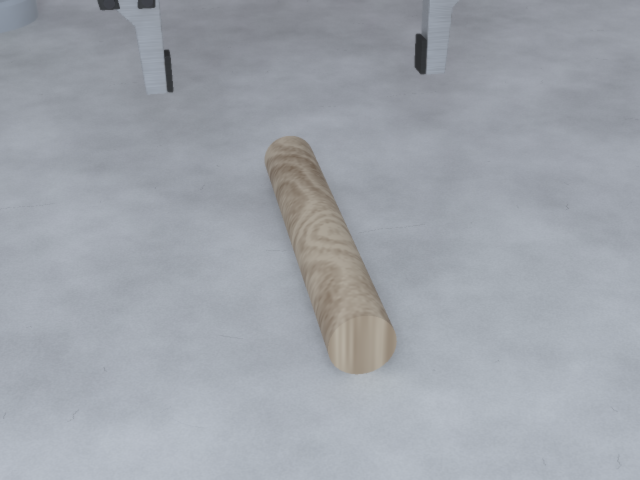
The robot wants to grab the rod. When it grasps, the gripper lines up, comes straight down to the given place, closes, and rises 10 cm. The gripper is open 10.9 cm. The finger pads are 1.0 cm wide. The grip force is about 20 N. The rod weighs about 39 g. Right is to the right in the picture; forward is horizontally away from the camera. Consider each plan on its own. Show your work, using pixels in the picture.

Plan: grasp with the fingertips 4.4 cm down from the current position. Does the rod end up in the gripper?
Open fingertips: [181, 180] and [413, 160]
Their height above the table: 0.9 cm
Way in: clear.
The fingers overlap it by 1.4 cm from their tips.
Width at the pads: 2.3 cm
Once gripped, the pads press on it head-on.
Weight: about 39 g
Center of mass: [319, 235], 6.8 cm horizontally from the middle of where it's gripped
The pads can hold that.
Answer: Yes

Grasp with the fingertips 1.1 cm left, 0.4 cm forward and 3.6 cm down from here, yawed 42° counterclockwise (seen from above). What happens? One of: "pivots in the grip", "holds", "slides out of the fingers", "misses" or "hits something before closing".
Open fingertips: [193, 191] and [345, 115]
Their height above the table: 1.7 cm
Way in: clear.
The fingers overlap it by 0.6 cm from their tips.
They meet a corner or a slope.
That's too steep for friction to hold.
Answer: slides out of the fingers

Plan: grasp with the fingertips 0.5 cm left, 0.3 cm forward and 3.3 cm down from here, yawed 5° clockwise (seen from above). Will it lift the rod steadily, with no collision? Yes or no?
Open fingertips: [168, 152] and [404, 140]
Their height above the table: 2.0 cm
Way in: clear.
The fingers overlap it by 0.4 cm from their tips.
They meet a corner or a slope.
That's too steep for friction to hold.
Answer: No

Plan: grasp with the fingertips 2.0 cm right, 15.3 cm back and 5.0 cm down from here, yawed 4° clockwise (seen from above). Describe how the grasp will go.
Open fingertips: [181, 398] and [514, 373]
Their height above the table: 0.3 cm
Way in: clear.
Between the pads: nothing. They close 0.3 cm to the side of it.
Answer: The fingers miss it, and close on air.

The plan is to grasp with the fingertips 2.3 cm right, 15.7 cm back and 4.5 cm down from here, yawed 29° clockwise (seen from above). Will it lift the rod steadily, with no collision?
Open fingertips: [205, 349] and [535, 412]
Their height above the table: 0.8 cm
Way in: clear.
Between the pads: nothing. They close 0.2 cm to the side of it.
Answer: No.
